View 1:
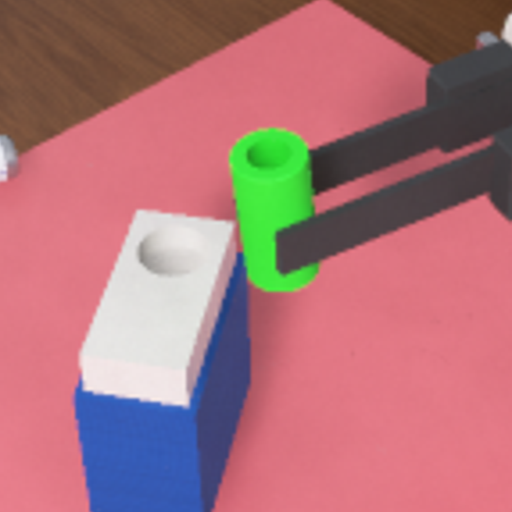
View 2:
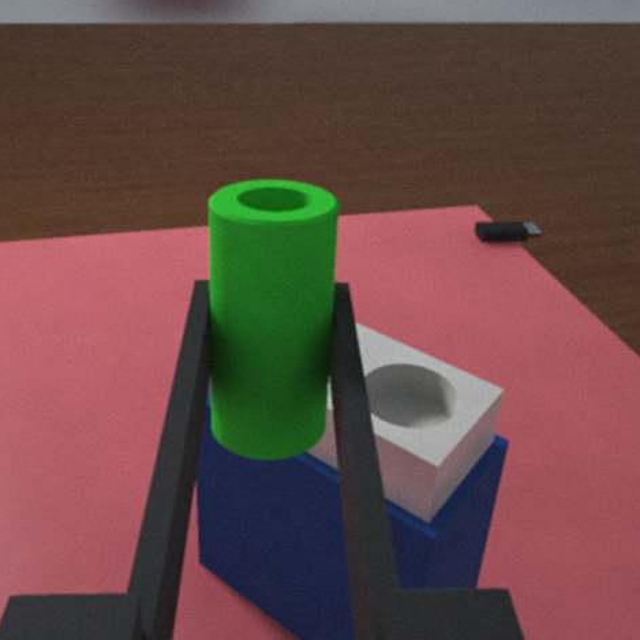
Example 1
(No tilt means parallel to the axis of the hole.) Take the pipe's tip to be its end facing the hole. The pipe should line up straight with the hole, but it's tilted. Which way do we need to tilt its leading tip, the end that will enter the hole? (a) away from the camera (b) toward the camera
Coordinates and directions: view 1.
b
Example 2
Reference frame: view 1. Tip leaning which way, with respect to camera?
Away from the camera.
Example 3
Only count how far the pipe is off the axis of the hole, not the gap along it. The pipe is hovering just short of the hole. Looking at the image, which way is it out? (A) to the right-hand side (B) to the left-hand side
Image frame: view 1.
A
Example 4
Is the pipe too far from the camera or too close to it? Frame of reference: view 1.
Too close to the camera, by 22.4 mm.
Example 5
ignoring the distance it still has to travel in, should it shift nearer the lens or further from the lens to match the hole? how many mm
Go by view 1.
further from the lens, 22.4 mm
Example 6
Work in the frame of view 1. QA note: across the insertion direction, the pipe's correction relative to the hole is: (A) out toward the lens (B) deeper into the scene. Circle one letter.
B
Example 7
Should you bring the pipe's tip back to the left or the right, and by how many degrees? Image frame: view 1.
The left, 5°
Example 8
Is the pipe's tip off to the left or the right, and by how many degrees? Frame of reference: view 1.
The right, 5°
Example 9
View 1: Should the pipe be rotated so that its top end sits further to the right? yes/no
yes
